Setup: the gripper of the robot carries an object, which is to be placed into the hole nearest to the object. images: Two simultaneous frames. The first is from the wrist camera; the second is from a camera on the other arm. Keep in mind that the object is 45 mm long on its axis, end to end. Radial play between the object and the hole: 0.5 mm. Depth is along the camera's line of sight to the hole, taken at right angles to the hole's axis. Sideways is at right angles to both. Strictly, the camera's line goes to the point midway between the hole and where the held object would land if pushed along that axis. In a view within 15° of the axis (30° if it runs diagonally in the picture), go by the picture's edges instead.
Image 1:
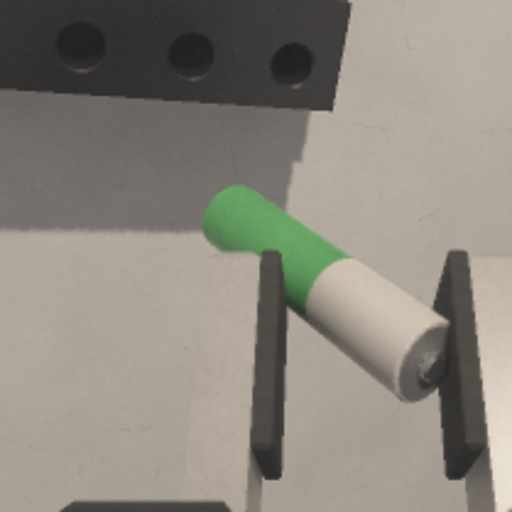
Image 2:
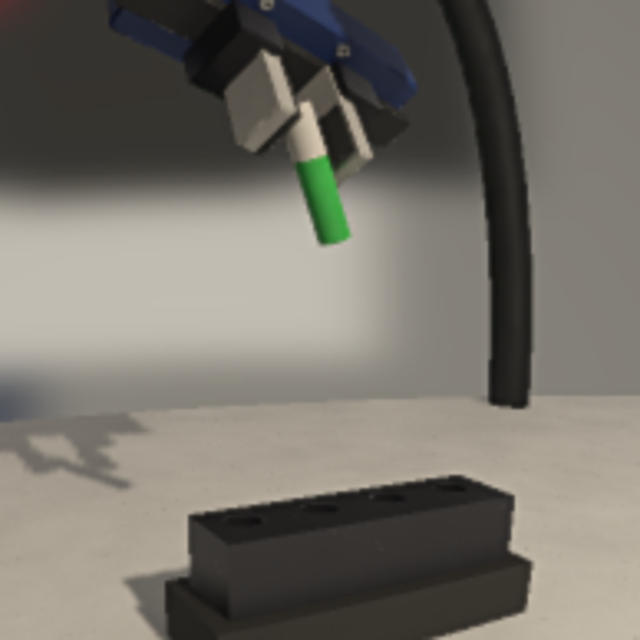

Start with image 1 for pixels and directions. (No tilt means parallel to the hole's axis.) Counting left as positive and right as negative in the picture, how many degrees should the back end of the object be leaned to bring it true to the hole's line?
18°

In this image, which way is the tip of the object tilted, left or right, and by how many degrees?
Left, 18 degrees

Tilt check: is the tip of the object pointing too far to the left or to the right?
left

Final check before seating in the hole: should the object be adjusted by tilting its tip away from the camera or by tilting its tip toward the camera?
It should be adjusted by tilting its tip 9° away from the camera.

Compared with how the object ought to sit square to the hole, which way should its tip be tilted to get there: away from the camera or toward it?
Away from the camera

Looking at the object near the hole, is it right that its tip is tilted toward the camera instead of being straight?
Yes

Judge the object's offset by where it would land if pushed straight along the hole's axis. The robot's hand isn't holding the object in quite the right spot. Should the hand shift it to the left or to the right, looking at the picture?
It should shift it to the right.

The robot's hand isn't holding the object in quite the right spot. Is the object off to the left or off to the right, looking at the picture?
It's off to the left.

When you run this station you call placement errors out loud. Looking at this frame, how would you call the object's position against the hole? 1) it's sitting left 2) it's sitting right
1
